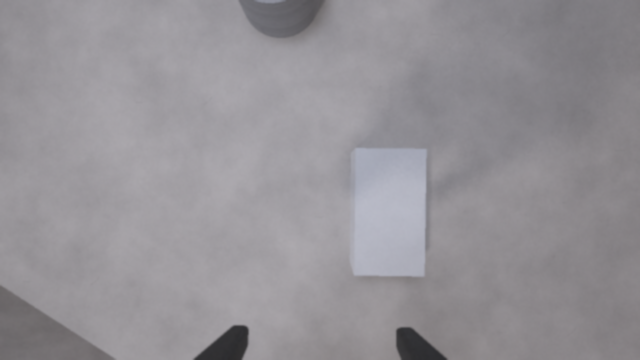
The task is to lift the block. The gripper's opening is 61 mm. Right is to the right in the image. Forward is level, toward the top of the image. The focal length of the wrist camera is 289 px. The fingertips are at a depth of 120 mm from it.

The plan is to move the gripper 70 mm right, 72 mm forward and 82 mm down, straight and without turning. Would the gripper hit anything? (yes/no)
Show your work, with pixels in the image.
Path of the gripper's tip: [322, 337] to [423, 169]
Height above the table: 141 mm to 59 mm
Nothing is in the way.
Answer: no

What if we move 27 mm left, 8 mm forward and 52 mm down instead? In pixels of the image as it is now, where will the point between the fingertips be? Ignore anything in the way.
[277, 274]

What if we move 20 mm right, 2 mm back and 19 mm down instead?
[364, 319]

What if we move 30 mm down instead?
[322, 305]

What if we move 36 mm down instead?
[322, 300]

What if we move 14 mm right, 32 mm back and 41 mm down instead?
[347, 354]

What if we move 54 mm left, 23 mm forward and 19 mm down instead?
[210, 266]

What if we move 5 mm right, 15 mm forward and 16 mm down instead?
[331, 286]
